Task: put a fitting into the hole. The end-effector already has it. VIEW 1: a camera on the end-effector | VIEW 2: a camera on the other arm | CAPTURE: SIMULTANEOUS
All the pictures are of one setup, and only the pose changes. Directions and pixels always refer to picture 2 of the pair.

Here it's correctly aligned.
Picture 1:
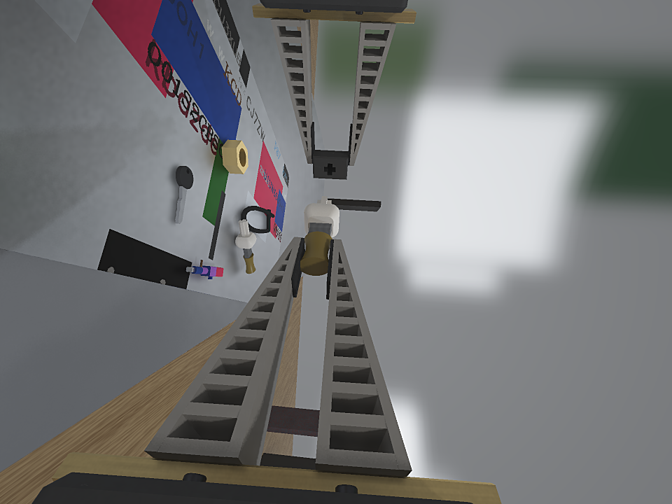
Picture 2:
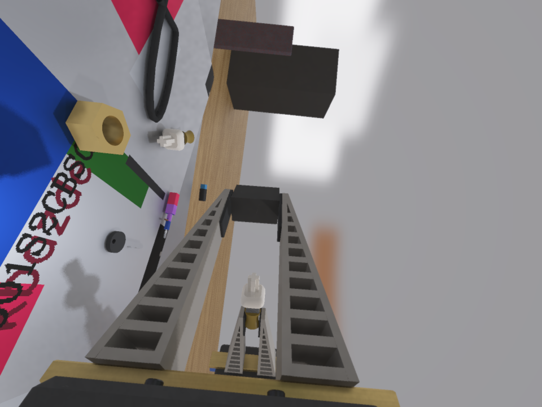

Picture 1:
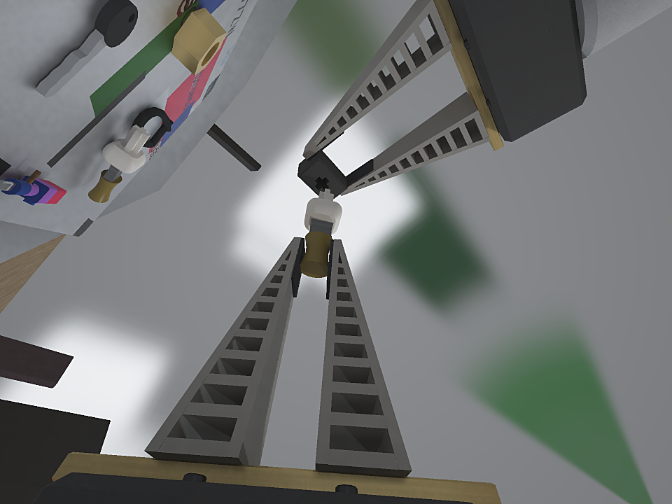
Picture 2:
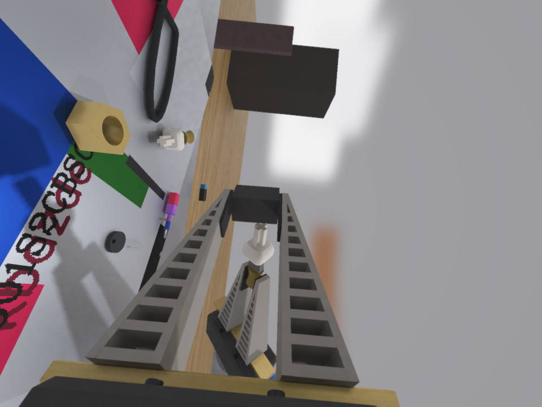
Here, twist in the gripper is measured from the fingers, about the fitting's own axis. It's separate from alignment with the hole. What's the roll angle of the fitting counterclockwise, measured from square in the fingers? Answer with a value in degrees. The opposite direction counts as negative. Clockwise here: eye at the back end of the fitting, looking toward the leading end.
-11
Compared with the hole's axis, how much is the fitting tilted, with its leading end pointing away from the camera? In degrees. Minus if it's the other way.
-5
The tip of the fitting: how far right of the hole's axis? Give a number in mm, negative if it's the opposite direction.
+5
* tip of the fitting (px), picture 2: [261, 226]
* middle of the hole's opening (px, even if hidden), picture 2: [255, 215]

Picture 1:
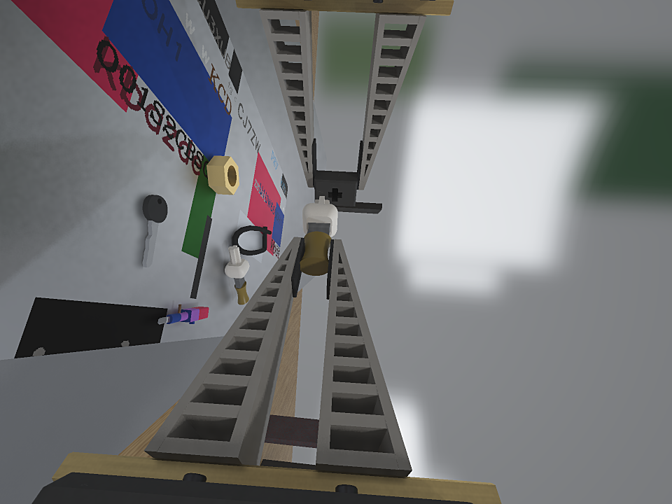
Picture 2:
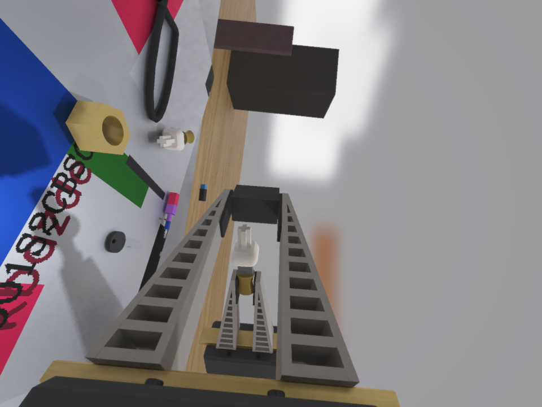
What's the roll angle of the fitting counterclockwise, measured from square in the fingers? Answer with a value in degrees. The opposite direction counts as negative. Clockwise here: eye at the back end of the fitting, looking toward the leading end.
0
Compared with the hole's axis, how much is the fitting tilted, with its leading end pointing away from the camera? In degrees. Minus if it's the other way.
0
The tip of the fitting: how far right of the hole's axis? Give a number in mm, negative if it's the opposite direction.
-9
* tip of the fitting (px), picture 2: [244, 227]
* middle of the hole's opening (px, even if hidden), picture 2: [255, 215]
